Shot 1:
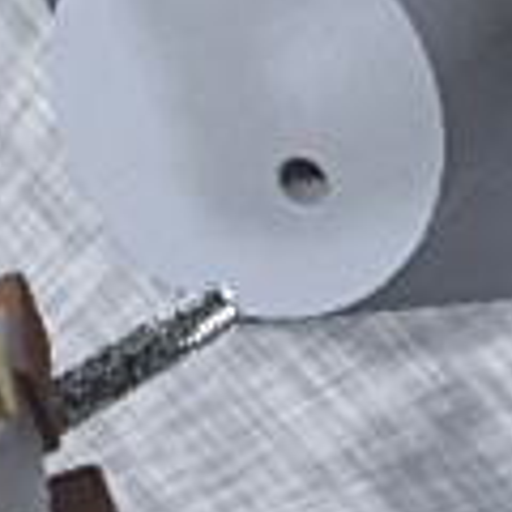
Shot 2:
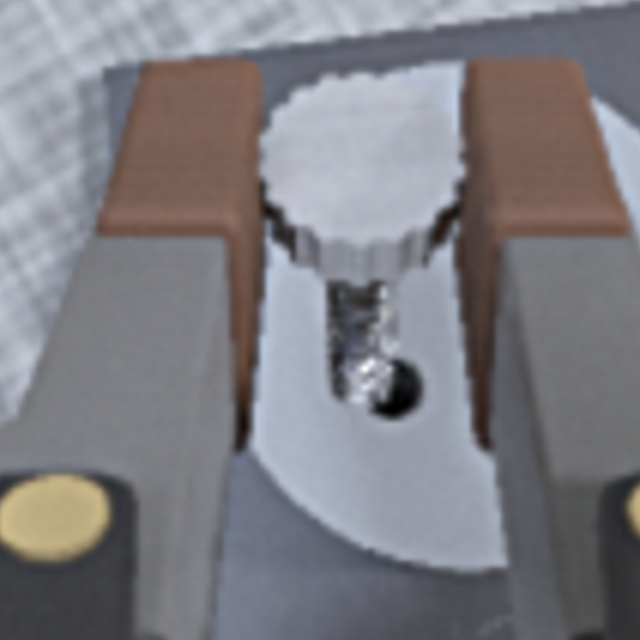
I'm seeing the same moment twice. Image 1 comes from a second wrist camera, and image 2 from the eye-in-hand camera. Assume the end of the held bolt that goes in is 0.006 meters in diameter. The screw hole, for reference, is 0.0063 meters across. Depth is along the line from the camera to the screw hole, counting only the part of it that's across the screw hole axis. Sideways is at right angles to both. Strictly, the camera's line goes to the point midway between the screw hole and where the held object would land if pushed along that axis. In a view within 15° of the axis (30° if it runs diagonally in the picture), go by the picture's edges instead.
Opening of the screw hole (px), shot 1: [301, 184]
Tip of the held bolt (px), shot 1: [223, 304]
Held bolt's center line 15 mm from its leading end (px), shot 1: [112, 373]
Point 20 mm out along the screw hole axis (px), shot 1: [210, 272]
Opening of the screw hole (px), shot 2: [391, 388]
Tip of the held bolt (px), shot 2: [358, 378]
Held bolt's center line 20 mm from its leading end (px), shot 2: [360, 262]
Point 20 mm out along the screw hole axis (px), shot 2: [393, 361]
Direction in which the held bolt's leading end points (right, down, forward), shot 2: [0.00, 0.54, 0.84]
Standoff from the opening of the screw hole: 21.7 mm
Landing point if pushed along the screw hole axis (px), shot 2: [362, 405]
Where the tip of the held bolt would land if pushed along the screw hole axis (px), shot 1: [320, 207]

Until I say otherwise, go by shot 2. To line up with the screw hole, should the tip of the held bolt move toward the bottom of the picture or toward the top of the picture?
Up

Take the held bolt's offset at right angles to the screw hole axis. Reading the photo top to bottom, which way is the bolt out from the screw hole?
Toward the bottom

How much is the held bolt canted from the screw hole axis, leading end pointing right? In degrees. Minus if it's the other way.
-1

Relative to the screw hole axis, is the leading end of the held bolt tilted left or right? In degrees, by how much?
1° left

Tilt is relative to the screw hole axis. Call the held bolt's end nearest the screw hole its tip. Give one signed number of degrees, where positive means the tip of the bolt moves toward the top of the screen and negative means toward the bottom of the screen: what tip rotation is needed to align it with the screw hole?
19

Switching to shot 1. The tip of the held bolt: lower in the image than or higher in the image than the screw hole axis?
Lower
